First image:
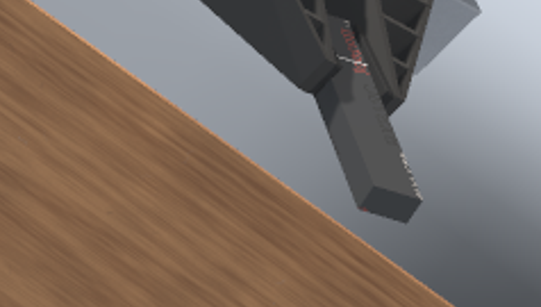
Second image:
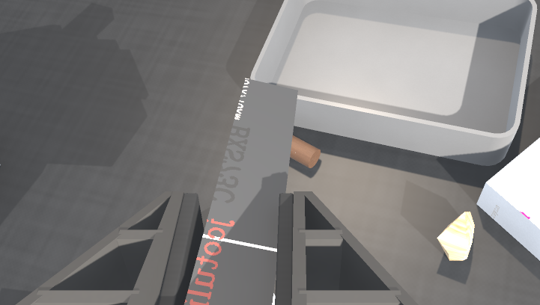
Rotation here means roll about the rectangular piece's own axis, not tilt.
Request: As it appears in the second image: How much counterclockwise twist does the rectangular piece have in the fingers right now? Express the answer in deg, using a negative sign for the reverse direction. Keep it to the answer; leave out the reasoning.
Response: -13
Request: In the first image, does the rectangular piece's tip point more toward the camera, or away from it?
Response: Toward
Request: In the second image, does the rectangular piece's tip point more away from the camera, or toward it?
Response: Away
